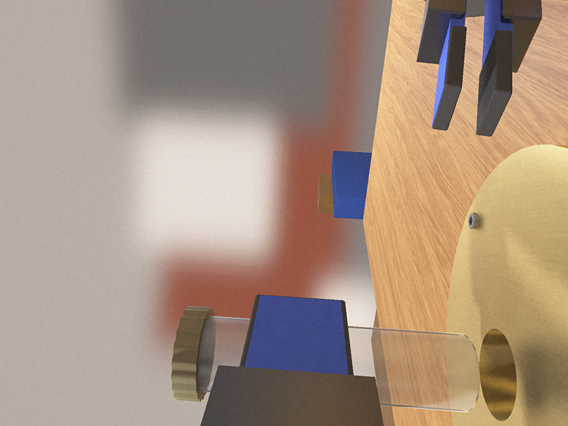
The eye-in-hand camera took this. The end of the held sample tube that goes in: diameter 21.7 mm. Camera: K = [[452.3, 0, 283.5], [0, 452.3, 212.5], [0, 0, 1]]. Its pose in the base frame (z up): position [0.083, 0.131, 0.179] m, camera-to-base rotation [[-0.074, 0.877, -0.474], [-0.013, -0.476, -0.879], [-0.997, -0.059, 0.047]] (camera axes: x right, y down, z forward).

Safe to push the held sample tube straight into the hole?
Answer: Yes. It's lined up and straight, so guide it straight in.
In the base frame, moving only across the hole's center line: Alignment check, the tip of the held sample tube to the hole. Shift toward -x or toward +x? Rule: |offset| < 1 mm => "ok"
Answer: ok
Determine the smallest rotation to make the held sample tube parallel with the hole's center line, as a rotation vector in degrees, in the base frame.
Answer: [0, 0, 0]
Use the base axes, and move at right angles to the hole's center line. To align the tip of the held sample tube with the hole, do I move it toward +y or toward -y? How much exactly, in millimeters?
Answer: 1.2 mm -y
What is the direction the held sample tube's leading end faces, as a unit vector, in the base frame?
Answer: [0.00, 0.00, -1.00]
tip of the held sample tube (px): [467, 372]
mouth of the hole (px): [496, 373]
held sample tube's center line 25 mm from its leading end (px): [381, 365]
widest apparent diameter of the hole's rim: 93 px
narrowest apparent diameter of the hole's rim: 36 px
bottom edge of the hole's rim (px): [499, 420]
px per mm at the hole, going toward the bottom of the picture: 3.6
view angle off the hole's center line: 67.6°
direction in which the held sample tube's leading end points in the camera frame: [1.00, 0.06, -0.05]
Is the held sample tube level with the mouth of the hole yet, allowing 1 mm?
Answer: no
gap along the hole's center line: 8.8 mm
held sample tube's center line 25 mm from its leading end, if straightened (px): [381, 365]
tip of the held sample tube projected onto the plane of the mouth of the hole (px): [498, 374]
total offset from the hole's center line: 1.3 mm
